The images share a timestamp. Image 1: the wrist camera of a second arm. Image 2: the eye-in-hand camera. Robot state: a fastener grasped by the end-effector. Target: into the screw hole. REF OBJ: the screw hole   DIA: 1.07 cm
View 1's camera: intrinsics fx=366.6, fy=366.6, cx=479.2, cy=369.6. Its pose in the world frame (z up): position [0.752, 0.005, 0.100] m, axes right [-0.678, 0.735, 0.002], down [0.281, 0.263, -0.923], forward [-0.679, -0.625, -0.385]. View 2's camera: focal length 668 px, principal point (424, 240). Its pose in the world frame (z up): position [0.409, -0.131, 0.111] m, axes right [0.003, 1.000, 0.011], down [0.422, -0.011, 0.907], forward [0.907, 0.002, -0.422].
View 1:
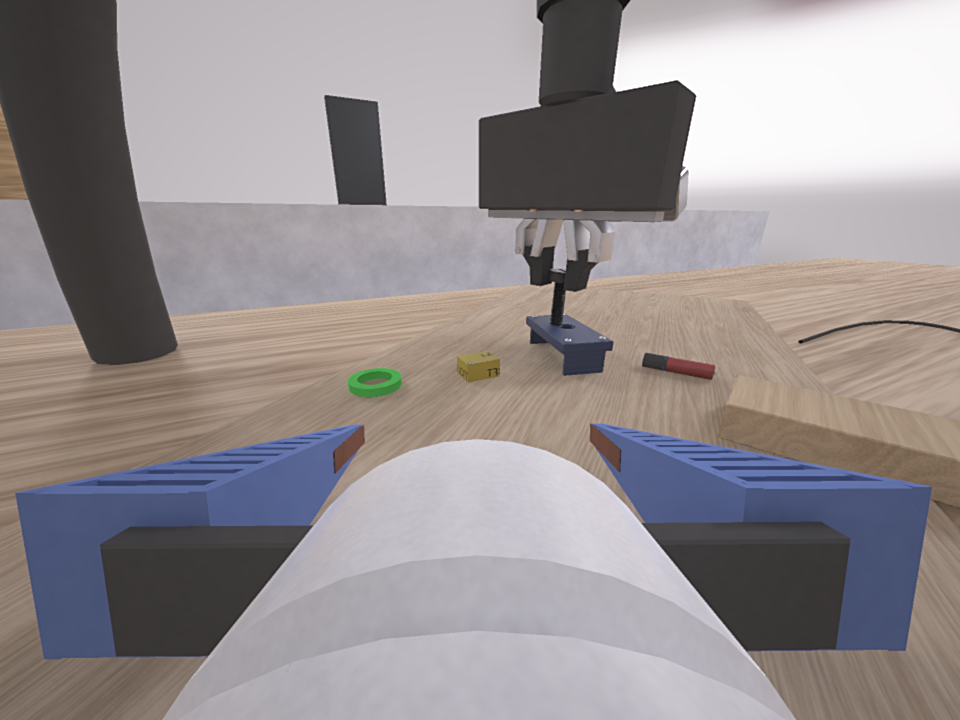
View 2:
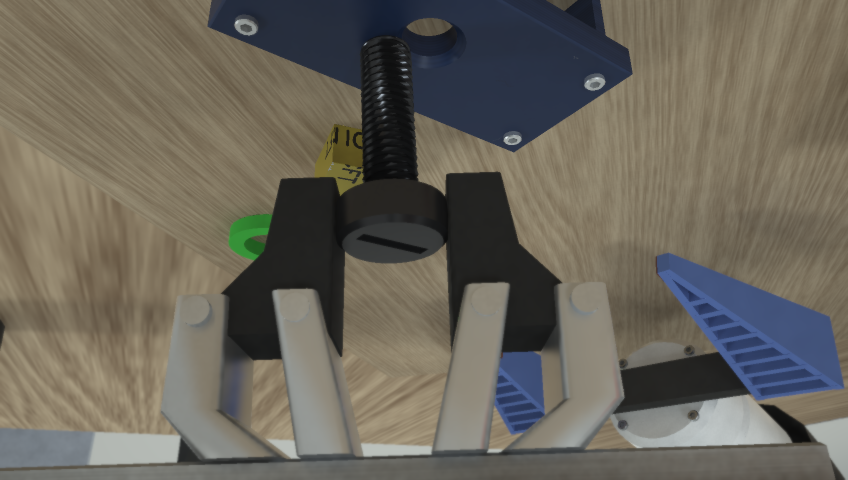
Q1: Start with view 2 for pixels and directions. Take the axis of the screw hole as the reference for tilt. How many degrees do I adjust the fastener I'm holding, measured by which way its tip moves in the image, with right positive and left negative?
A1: 3°
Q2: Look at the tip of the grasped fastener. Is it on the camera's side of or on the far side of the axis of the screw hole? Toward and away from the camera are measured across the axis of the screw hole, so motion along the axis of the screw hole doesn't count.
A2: far side
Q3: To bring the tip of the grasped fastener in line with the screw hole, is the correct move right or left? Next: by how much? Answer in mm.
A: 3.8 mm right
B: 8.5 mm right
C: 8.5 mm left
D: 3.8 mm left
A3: B
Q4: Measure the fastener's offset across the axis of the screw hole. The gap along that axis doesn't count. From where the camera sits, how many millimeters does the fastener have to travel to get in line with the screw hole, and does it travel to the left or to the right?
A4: 8.5 mm, to the right
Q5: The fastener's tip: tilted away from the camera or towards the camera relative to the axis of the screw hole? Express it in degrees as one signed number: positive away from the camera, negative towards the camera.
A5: -1
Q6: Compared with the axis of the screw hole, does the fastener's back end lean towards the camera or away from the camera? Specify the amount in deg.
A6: away, 1 degree
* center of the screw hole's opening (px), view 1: (566, 326)
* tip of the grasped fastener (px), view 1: (555, 324)
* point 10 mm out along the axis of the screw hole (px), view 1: (567, 313)
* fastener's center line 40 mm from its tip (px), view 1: (562, 271)
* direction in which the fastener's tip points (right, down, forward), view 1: [-0.02, 0.91, 0.42]
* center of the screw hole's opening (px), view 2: (429, 44)
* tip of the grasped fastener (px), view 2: (385, 51)
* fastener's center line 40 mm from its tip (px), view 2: (392, 240)
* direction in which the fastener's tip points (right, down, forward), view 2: [-0.05, -0.91, 0.41]
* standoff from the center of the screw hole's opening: 0.3 mm
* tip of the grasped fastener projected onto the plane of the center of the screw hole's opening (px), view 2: (385, 49)
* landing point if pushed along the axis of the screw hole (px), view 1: (555, 324)
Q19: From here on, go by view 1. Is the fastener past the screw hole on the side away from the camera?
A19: Yes
